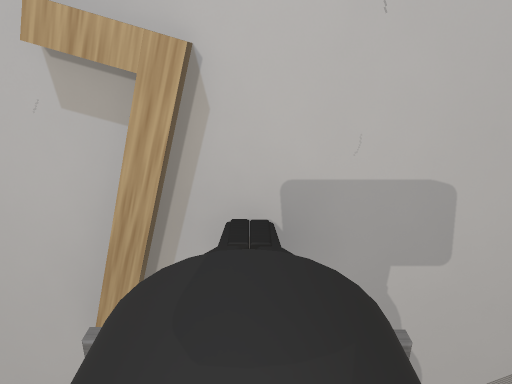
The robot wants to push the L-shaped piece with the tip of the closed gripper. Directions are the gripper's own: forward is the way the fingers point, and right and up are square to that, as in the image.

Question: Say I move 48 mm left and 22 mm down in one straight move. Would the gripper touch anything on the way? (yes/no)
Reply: yes

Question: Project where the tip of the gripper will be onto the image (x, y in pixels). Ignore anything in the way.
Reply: (148, 284)

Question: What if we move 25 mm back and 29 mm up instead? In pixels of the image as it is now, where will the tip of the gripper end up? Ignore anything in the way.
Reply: (249, 208)

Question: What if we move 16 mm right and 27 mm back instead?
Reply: (288, 278)

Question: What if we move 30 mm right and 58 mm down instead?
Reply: (305, 346)

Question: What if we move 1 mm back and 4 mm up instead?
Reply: (249, 237)

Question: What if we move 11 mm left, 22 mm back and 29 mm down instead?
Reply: (222, 328)
